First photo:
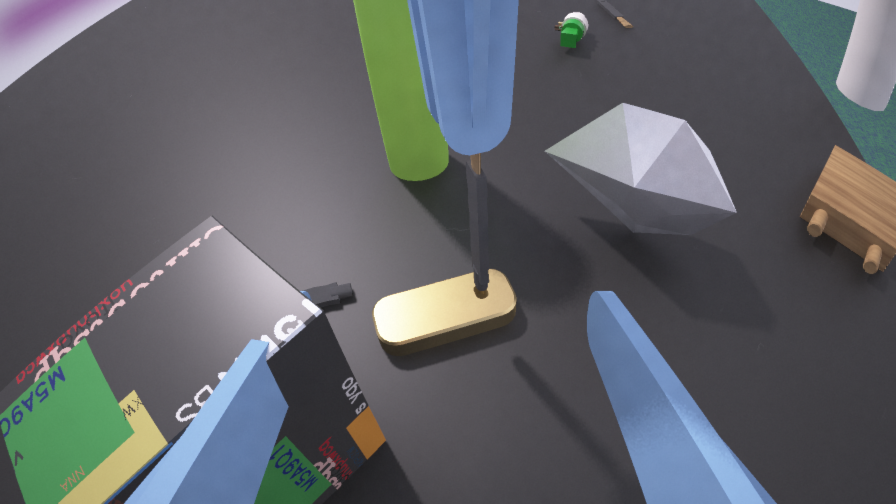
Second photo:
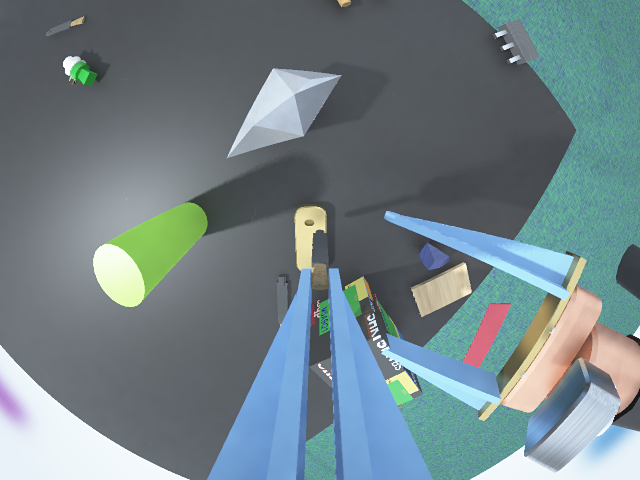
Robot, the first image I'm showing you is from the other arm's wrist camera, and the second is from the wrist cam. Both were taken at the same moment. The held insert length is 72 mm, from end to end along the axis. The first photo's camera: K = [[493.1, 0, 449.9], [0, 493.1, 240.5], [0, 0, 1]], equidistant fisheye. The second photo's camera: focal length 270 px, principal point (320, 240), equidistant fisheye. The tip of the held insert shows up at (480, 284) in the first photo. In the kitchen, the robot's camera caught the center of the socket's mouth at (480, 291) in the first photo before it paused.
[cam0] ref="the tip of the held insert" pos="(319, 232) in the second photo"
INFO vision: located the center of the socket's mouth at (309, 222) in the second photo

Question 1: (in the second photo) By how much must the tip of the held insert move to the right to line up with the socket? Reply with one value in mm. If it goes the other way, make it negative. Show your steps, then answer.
Tip at (319, 232), socket at (309, 222)
Gap along the axis ≈ 14.2 mm
Pushed straight in, it lands at (319, 225)
Its miss has a component of 10.8 px to the right
Scale that way ≈ 1.37 px/mm
Offset = 10.8 / 1.37 = 7.9 mm
Answer: -7.9
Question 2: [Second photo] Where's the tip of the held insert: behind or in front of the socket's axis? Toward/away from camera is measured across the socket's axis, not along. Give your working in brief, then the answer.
The second photo: tip at (319, 232), socket at (309, 222)
The first photo: tip at (480, 284), socket at (480, 291)
Let g be the gap along the axis, d the offset away from the second photo's camera, and s the offset to the right in the second photo
s ≈ 7.9 mm
In the second photo it looks 5.6 mm out along the axis: 0.3 g + 0.95 d - 0.06 s = 5.6
In the first photo it looks 2.4 mm out along the axis: 0.62 g - 0.19 d - 0.76 s = 2.4
Solving: g = 14.1 mm, d = 1.9 mm
Answer: Behind
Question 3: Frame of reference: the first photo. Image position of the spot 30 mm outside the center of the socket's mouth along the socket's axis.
(478, 235)
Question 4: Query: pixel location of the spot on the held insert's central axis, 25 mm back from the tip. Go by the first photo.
(478, 233)
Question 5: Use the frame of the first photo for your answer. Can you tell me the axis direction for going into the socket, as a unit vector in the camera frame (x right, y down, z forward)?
[0.07, 0.69, 0.72]
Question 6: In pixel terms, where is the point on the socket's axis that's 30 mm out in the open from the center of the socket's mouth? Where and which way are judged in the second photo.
(307, 237)
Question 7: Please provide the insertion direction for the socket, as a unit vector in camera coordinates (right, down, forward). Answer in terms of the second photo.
[0.00, -0.36, 0.93]
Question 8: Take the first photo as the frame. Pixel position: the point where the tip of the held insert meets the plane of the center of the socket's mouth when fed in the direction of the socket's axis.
(481, 308)
